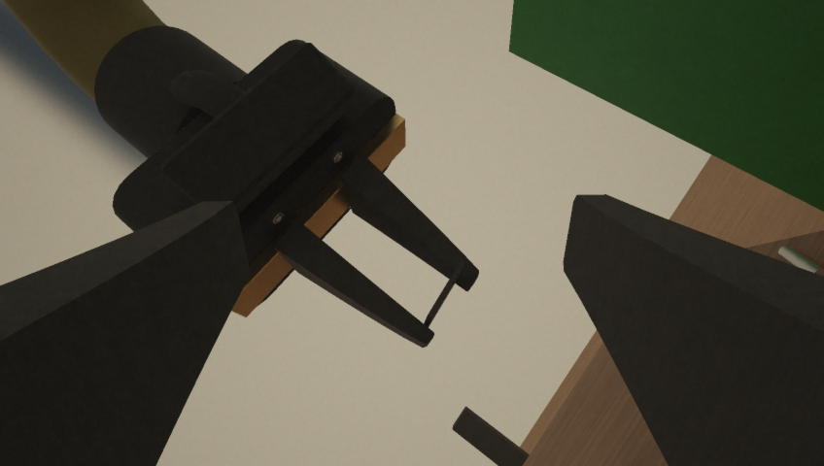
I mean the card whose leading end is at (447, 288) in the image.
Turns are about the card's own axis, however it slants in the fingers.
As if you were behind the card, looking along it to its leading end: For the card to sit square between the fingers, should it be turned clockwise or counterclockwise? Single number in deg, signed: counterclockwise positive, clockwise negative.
6
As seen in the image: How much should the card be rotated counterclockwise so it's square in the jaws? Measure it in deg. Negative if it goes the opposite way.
-6
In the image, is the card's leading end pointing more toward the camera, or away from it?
toward
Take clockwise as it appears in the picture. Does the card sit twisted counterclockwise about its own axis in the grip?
yes
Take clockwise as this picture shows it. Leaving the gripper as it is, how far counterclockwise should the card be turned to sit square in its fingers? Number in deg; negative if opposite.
-6
